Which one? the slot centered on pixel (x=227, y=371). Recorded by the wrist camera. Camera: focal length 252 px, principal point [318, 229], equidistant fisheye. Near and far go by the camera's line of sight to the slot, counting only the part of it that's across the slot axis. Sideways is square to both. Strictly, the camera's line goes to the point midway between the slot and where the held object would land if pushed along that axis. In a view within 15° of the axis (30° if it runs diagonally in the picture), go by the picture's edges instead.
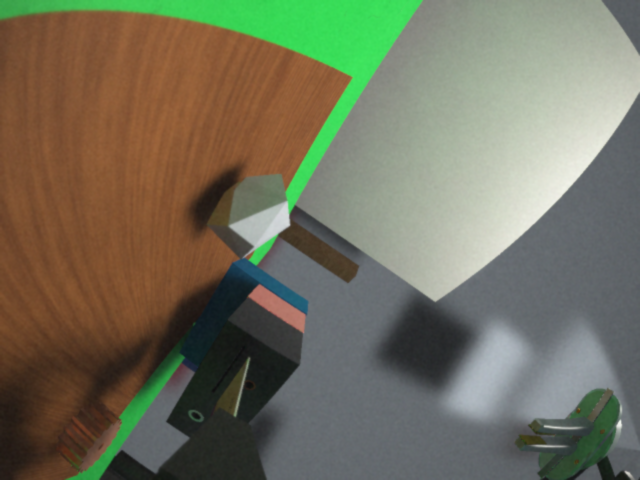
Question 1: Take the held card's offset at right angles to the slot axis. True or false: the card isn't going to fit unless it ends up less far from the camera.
True

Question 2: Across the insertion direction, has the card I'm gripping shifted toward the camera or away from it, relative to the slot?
It has shifted away from the camera.

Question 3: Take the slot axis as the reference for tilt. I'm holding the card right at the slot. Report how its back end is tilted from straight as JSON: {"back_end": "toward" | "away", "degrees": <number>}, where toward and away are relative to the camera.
{"back_end": "toward", "degrees": 6}

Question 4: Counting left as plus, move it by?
6.4 mm

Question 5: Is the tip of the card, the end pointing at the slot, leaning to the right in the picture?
No

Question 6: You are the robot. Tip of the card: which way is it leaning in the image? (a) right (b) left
b

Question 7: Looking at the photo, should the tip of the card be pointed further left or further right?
It should be pointed further right.
